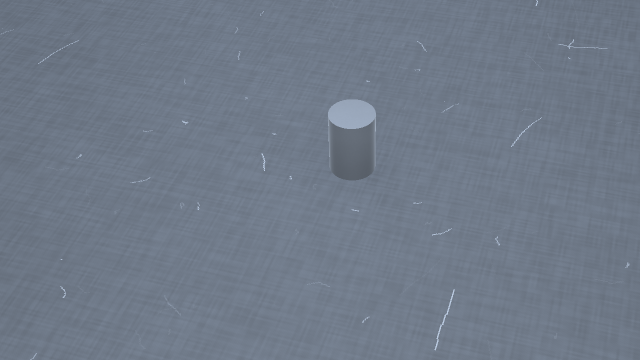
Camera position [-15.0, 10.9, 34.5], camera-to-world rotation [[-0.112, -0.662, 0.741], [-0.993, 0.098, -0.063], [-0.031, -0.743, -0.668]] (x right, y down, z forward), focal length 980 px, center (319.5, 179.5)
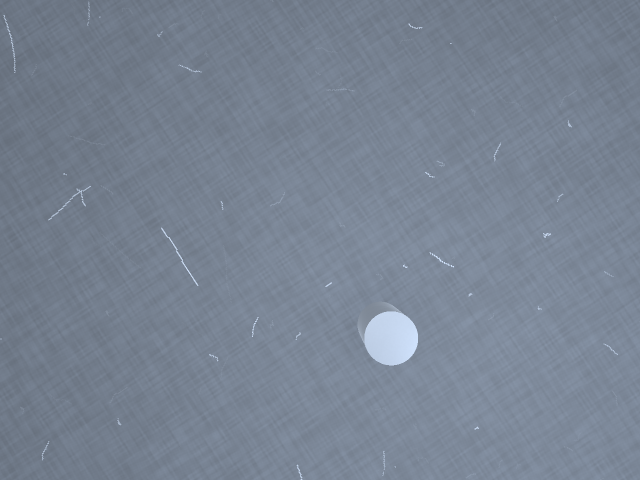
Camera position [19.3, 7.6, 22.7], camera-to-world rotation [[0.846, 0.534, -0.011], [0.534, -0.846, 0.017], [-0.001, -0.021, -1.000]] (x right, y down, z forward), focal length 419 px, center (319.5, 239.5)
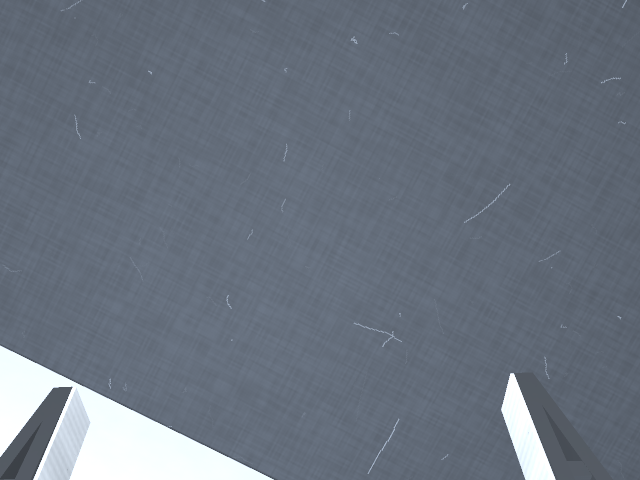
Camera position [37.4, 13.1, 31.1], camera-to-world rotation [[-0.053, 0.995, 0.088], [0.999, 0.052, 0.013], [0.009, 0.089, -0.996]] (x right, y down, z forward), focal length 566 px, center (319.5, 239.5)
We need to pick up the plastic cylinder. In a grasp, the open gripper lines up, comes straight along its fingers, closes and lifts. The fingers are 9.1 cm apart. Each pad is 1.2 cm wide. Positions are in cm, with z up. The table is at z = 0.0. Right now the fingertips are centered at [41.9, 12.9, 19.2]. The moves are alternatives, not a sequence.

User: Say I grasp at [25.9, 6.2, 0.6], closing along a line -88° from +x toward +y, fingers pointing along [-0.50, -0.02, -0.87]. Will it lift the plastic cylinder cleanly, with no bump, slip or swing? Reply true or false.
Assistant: false

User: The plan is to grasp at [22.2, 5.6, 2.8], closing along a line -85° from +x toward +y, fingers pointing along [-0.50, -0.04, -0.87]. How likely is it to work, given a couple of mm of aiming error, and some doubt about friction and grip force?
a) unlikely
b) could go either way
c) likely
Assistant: a

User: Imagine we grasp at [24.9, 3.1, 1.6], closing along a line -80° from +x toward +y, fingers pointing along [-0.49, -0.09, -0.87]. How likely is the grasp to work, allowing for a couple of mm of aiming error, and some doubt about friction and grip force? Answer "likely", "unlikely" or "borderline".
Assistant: likely

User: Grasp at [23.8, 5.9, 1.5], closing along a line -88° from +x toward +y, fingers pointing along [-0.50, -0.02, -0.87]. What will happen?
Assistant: It's held firmly, and lifts cleanly.

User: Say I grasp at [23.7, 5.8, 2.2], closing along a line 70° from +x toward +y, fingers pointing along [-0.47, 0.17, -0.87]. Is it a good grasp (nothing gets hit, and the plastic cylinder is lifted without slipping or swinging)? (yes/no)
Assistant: yes

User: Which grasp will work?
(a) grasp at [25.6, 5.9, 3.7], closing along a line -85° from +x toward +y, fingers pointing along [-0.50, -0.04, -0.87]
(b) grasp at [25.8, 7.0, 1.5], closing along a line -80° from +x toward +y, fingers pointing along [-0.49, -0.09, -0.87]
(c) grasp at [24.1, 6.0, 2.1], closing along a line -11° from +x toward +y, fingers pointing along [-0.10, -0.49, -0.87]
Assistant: (c)

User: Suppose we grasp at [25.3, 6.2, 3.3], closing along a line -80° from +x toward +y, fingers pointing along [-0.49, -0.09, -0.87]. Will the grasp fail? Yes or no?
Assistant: Yes

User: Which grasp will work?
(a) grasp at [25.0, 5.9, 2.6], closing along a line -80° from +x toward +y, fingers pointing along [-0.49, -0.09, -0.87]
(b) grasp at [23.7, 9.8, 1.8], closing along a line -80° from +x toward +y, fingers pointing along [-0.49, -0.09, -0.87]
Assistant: (a)

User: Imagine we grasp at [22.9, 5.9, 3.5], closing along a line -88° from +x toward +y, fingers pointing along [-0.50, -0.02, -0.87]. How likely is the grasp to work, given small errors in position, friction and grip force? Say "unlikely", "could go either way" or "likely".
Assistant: could go either way
